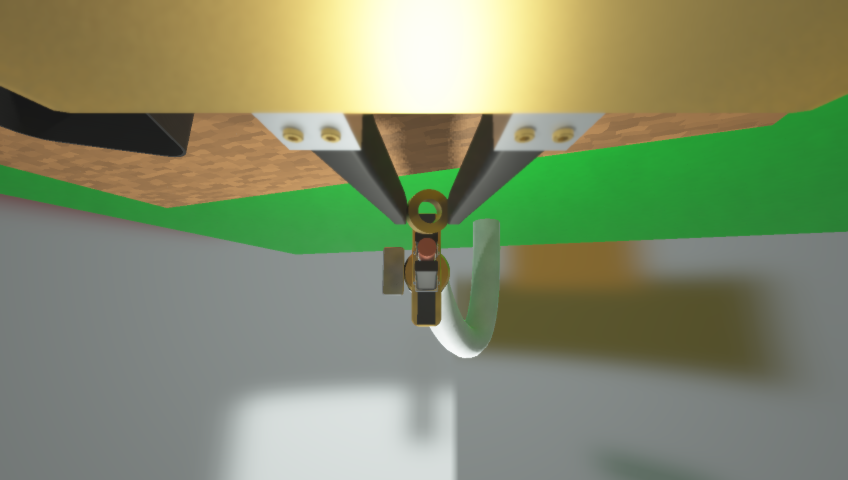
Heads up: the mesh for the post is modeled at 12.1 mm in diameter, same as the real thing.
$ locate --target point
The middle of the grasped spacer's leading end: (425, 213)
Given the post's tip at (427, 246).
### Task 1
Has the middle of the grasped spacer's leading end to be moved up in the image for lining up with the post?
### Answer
No
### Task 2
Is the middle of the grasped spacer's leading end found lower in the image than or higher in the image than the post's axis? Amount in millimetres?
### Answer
20.6 mm higher
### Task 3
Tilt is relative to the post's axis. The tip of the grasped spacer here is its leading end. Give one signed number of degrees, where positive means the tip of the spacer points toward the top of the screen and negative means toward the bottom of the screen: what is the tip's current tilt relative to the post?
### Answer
8
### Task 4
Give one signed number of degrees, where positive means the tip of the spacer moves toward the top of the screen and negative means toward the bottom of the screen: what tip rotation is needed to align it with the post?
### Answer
-8
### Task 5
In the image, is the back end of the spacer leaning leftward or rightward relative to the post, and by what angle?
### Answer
Rightward, 15°
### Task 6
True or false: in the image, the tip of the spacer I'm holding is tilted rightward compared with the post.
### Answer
False
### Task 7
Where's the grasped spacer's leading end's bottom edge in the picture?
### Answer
(424, 234)
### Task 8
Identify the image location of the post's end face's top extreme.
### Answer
(427, 237)
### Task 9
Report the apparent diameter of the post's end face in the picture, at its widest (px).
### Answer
19
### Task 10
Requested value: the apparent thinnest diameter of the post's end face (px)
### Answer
18
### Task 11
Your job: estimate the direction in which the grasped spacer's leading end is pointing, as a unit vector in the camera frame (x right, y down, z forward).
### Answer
[-0.26, 0.04, 0.97]
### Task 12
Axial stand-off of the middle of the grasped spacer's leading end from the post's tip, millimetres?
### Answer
Can't tell exactly when looking along the axis: about 3 to 22 mm. A look from the side would settle it.
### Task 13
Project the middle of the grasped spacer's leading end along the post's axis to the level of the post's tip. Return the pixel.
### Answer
(425, 215)
